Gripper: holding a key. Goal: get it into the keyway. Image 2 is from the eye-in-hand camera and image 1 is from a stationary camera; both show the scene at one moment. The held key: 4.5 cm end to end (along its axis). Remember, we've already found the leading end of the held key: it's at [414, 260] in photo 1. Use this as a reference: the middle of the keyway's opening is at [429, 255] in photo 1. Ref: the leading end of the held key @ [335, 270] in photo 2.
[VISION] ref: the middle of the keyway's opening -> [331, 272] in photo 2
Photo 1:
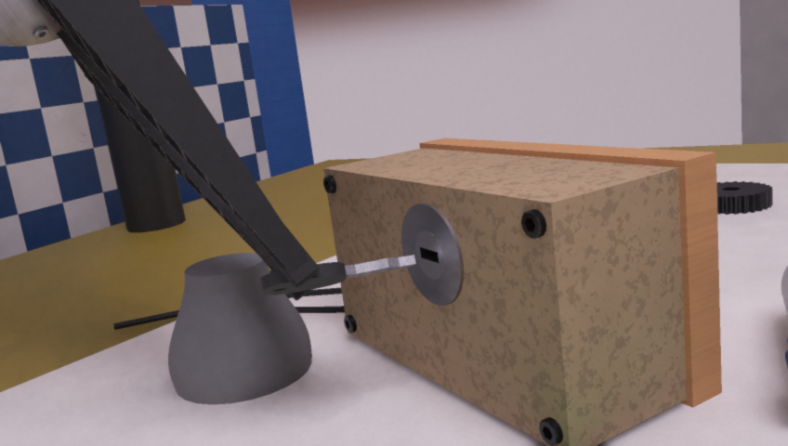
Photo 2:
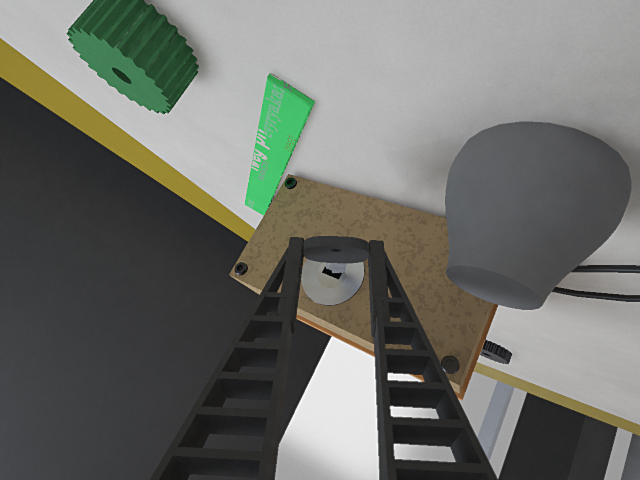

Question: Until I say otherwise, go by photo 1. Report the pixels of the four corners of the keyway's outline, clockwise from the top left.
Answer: [419, 246], [437, 252], [439, 263], [421, 257]

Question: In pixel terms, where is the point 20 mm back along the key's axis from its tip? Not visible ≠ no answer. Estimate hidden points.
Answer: [348, 271]

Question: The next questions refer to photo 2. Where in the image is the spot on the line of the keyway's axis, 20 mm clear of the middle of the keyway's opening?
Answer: [317, 256]

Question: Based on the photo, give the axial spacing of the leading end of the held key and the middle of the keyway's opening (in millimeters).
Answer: 3.7 mm

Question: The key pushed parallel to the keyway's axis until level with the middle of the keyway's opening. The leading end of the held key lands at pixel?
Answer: [337, 272]

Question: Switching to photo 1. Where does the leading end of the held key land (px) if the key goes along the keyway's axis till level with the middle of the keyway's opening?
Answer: [424, 257]

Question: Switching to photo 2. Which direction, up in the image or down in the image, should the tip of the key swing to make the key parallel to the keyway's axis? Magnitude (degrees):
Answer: down, 9°

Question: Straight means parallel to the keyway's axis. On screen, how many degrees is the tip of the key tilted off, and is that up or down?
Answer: 9°, up

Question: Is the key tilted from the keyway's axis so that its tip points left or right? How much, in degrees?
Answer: left, 17°

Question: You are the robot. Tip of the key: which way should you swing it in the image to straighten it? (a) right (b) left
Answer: a

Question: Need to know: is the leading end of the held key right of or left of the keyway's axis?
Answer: right

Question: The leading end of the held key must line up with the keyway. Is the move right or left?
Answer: left

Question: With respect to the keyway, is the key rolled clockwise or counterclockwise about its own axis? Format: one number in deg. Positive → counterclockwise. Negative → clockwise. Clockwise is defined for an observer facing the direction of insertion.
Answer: 24

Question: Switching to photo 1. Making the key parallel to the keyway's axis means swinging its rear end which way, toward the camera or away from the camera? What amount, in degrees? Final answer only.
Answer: toward, 19°
